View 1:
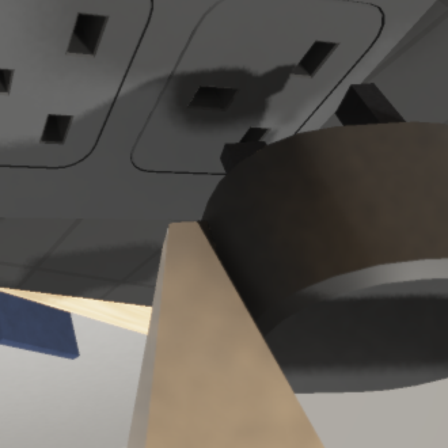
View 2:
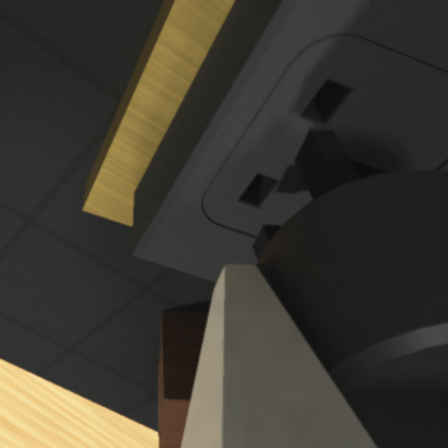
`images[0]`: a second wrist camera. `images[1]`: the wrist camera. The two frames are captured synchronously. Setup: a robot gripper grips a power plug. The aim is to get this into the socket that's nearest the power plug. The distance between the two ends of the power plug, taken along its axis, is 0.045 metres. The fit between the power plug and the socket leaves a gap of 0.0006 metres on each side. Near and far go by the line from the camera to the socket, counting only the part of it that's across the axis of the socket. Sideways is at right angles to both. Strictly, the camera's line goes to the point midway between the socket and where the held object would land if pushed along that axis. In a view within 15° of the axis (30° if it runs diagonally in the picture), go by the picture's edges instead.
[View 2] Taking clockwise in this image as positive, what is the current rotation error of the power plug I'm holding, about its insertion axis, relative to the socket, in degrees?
-15°

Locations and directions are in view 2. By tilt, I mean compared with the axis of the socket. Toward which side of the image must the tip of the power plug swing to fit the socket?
Right

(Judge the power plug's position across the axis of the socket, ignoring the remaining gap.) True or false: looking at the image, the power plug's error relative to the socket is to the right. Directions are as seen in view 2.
False

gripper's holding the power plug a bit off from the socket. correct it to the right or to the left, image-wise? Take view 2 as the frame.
to the right

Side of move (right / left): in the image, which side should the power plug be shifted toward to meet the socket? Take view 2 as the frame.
Right

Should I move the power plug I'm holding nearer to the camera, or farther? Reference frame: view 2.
I should move it farther.

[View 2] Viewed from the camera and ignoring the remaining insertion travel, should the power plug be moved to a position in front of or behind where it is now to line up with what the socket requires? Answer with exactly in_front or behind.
behind

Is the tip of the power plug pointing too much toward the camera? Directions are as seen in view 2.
Yes
